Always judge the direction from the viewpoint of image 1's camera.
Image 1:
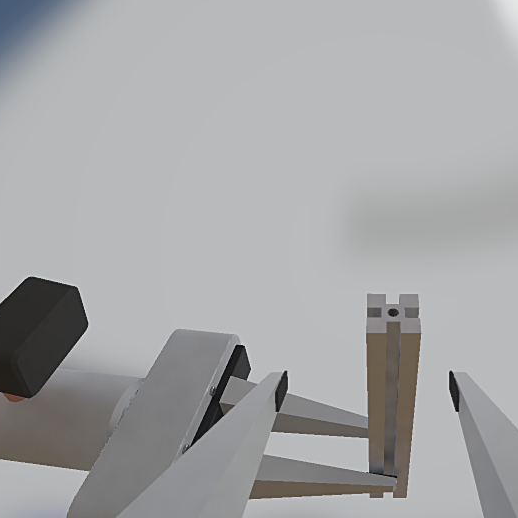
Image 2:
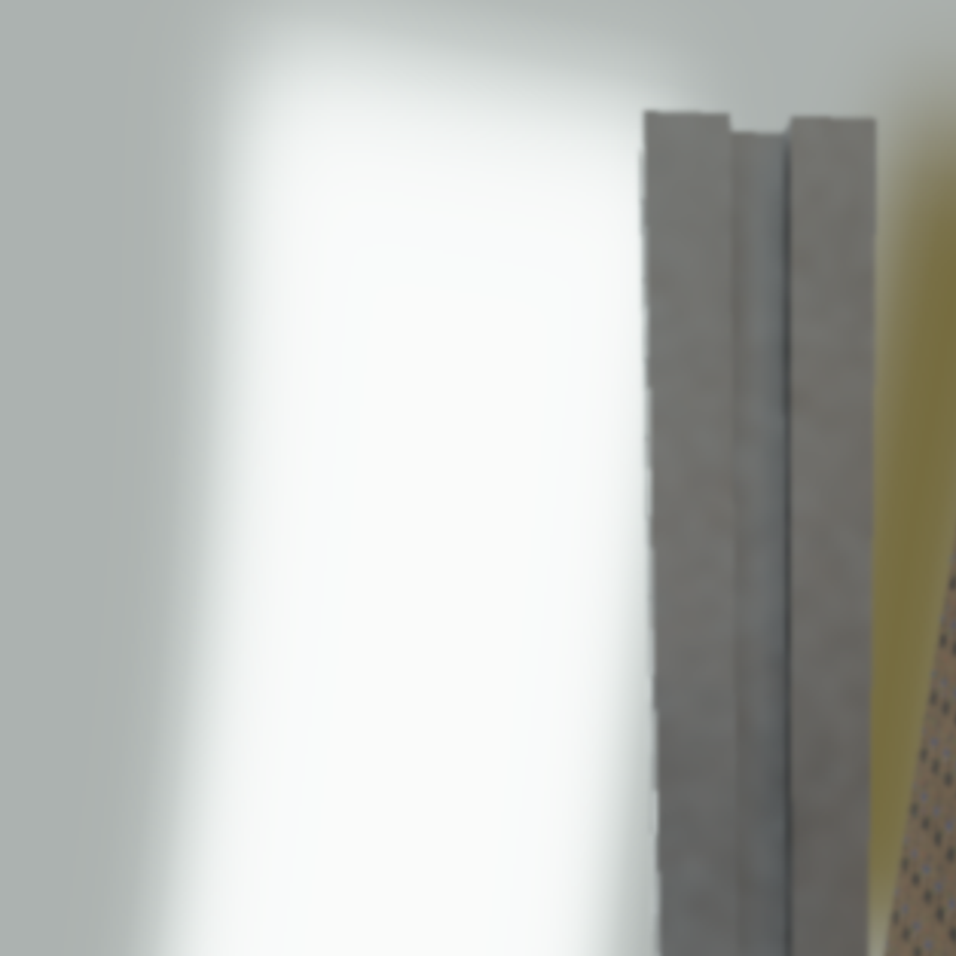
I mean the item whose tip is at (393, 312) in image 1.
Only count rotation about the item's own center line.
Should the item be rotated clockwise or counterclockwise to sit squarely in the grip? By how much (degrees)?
Clockwise, 7 degrees
